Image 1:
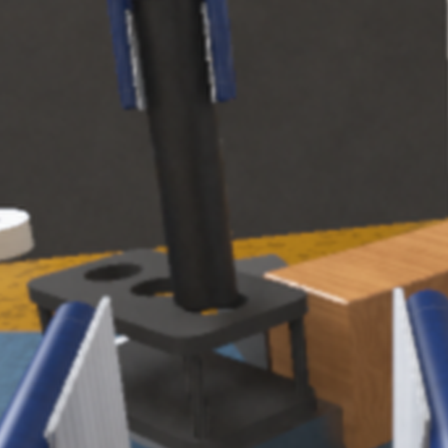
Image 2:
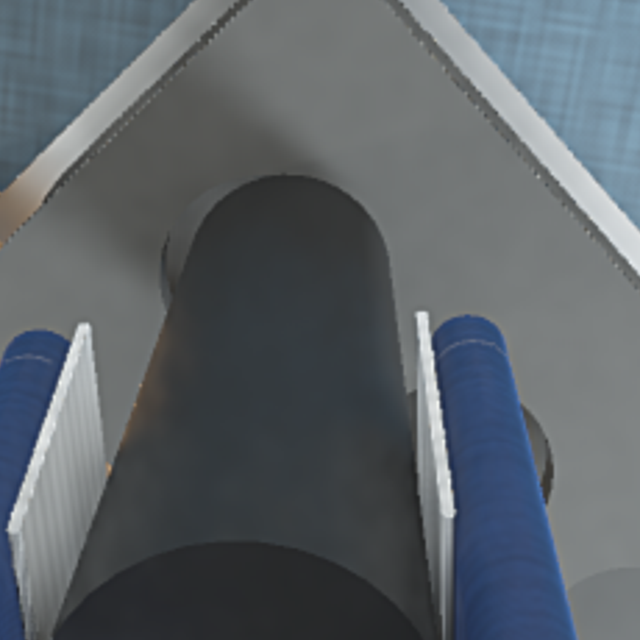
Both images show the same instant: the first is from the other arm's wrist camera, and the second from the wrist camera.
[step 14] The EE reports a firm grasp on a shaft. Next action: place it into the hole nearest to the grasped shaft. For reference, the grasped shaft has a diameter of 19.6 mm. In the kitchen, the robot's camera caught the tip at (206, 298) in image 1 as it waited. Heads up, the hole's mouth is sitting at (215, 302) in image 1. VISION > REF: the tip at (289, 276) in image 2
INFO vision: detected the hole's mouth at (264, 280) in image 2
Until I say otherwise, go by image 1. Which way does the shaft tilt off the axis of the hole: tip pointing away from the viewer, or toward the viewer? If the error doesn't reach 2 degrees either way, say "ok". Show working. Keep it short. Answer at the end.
If it were straight, the shaft would be seen about 72° from end-on
It's seen about 72° from end-on
Its tail end leans 72 - 72 = 0°
So: ok
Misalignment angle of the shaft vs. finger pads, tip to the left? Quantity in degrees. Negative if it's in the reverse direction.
0
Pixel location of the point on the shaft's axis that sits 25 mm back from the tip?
(195, 216)
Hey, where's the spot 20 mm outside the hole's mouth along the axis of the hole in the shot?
(207, 237)
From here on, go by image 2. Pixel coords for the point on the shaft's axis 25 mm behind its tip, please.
(280, 353)
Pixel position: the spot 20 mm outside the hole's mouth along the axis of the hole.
(254, 339)
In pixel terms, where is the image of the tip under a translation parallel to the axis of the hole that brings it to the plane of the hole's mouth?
(289, 271)
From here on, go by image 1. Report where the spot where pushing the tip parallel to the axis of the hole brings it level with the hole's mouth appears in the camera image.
(206, 303)
